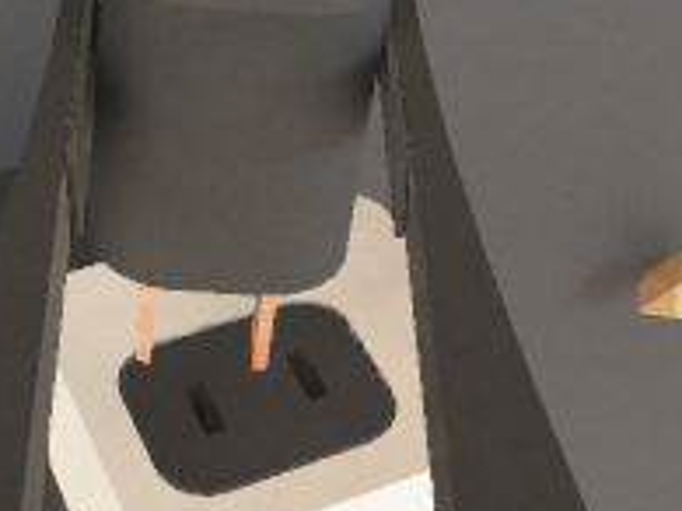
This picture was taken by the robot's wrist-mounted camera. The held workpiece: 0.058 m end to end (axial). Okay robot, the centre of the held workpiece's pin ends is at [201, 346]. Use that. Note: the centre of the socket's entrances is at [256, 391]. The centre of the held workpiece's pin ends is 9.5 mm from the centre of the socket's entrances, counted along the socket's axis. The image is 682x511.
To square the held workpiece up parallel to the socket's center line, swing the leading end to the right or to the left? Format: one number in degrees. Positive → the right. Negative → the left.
5

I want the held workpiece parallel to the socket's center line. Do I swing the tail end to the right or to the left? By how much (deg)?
Left, 5 deg

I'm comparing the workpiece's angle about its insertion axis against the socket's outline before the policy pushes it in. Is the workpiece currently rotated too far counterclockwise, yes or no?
No.

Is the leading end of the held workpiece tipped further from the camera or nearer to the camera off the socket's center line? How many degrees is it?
Nearer, 3 deg

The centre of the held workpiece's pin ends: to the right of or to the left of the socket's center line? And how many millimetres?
Left, 6.1 mm

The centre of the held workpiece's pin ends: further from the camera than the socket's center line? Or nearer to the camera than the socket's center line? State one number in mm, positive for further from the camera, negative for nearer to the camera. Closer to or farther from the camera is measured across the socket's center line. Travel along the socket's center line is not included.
-1.8
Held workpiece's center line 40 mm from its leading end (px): [234, 53]
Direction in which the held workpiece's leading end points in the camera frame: [-0.09, 0.84, 0.53]
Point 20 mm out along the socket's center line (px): [257, 266]
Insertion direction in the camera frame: [0.00, 0.82, 0.57]
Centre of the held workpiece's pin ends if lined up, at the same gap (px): [256, 334]
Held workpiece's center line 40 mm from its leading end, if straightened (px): [196, 64]
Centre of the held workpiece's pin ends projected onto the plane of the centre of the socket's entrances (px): [202, 404]
